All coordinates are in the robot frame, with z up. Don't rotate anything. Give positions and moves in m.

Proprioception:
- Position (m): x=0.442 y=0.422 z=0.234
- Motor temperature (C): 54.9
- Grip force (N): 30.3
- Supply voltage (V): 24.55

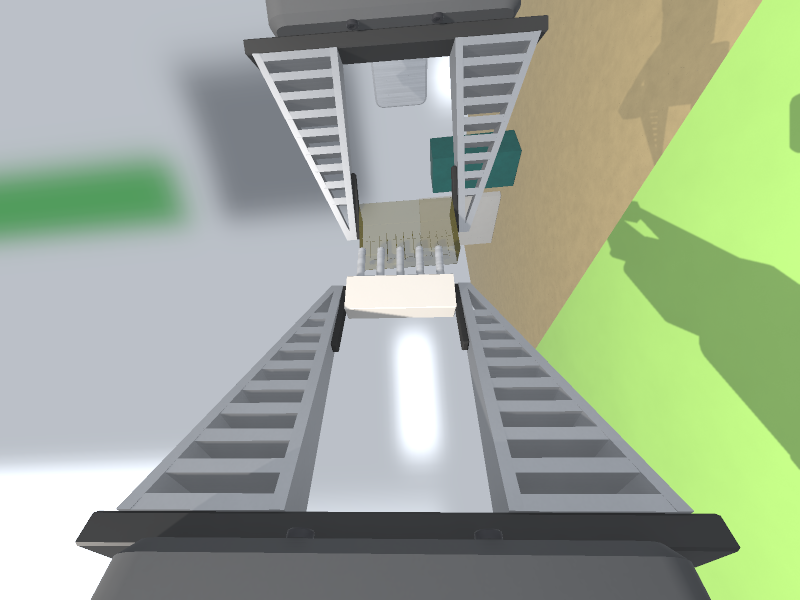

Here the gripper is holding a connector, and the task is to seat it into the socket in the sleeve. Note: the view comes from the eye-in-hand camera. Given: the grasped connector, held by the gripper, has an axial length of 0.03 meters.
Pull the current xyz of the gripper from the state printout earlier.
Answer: x=0.442 y=0.422 z=0.234
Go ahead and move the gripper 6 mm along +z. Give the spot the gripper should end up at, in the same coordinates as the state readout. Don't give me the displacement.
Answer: x=0.442 y=0.422 z=0.240
